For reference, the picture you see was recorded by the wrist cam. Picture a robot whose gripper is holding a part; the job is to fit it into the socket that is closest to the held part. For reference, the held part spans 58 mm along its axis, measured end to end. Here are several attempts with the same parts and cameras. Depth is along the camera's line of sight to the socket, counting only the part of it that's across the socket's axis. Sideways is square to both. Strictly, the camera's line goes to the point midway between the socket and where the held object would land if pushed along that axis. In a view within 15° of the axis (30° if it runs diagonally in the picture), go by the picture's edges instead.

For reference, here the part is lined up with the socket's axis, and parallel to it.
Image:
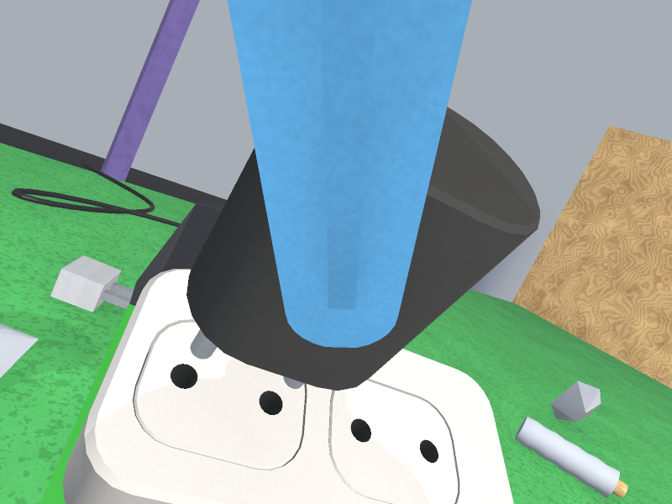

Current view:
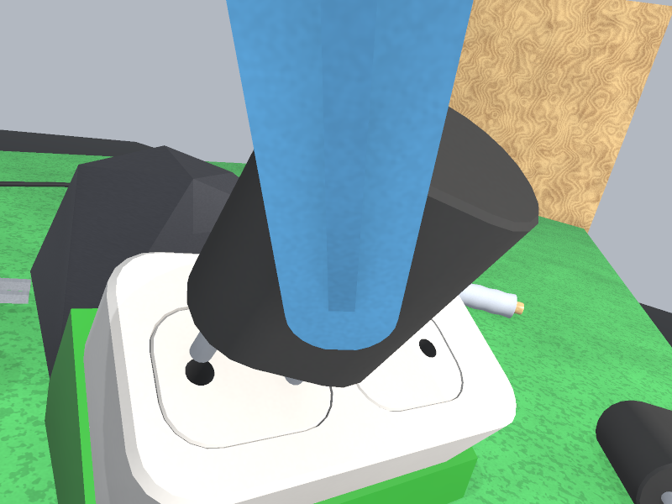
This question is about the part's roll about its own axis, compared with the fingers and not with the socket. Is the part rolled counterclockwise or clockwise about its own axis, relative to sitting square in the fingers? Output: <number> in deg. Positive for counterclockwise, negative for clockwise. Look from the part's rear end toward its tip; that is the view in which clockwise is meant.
+5
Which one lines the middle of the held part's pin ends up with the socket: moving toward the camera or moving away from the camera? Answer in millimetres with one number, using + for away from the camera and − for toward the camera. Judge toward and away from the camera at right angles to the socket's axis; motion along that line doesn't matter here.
-0.2
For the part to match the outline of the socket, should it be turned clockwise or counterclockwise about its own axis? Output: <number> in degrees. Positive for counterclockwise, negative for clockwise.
+21
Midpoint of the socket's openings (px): (247, 366)

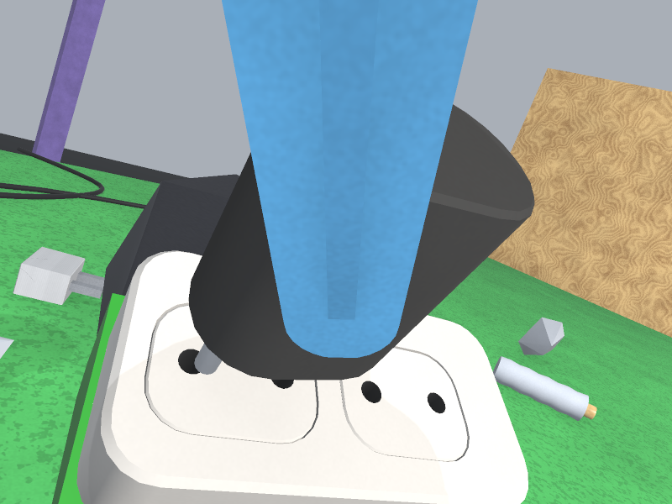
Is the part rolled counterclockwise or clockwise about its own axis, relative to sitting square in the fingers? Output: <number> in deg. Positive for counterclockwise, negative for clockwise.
+17
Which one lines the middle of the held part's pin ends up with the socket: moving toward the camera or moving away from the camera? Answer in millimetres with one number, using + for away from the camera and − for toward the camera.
+0.7
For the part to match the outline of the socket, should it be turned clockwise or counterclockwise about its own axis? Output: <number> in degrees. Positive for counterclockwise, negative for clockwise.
-9
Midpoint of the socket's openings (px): (239, 369)

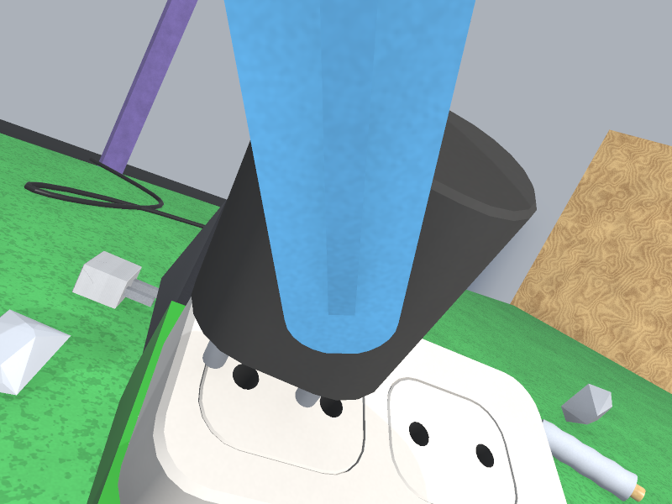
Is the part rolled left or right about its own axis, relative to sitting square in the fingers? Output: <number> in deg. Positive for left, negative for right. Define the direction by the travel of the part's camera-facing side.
+9
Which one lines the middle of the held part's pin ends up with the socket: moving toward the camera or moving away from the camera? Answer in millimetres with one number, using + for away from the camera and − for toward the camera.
+4.2
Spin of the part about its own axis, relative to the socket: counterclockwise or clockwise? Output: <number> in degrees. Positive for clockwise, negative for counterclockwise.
+9
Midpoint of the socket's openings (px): (290, 391)

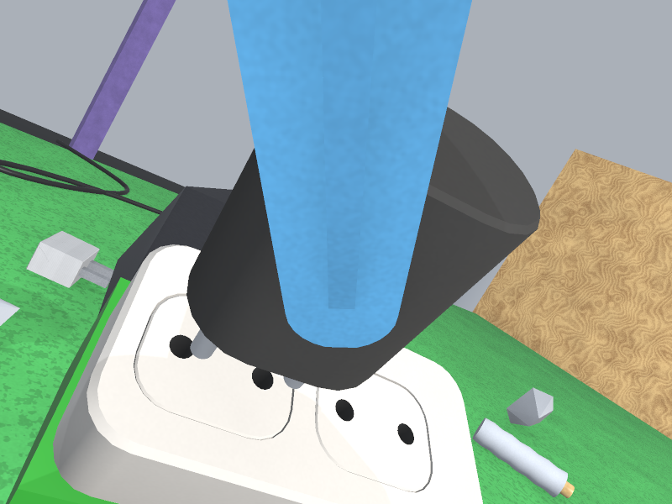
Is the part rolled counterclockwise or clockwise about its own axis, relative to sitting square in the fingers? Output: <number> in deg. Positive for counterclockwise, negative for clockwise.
0
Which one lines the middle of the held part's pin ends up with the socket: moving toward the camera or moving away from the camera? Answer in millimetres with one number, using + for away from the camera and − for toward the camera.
+4.6
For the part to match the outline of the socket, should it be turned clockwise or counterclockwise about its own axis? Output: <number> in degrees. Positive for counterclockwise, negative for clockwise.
0
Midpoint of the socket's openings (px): (223, 362)

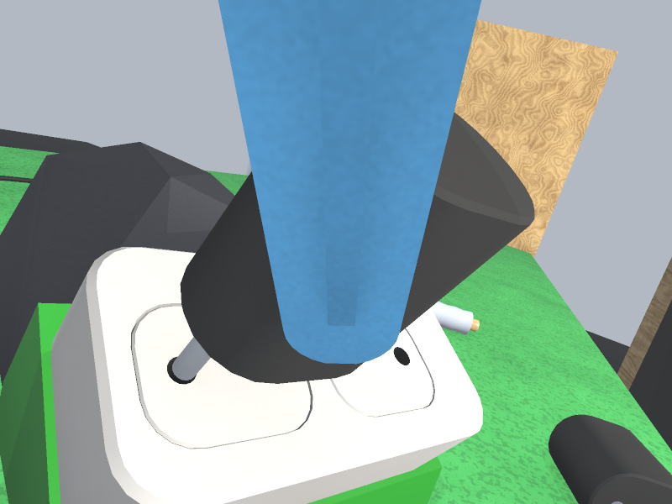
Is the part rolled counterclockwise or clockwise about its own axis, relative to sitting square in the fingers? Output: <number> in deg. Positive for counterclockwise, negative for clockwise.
+26
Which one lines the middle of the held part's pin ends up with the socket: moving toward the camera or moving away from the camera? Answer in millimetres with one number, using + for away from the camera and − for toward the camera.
+0.4
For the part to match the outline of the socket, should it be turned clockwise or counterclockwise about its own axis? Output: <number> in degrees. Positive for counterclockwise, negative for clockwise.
0
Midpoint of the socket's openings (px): (229, 367)

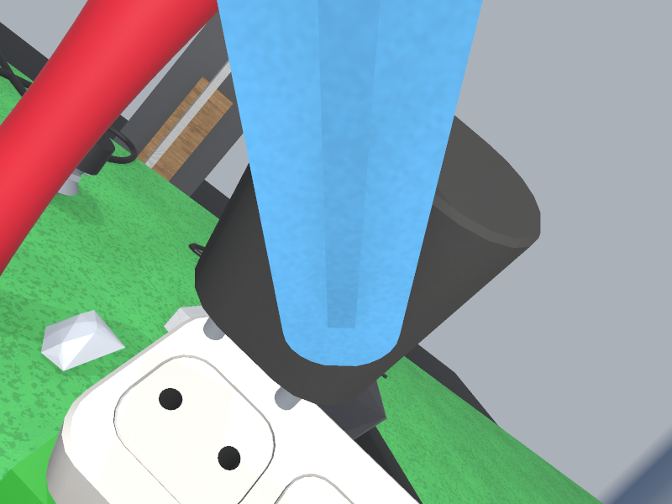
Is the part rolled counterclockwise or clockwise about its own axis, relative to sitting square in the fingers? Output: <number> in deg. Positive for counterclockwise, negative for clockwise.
-31
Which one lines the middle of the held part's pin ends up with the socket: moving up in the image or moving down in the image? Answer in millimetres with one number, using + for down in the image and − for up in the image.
+0.1
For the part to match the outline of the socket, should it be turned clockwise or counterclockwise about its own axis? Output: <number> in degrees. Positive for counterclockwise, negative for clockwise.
0
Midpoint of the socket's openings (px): (199, 428)
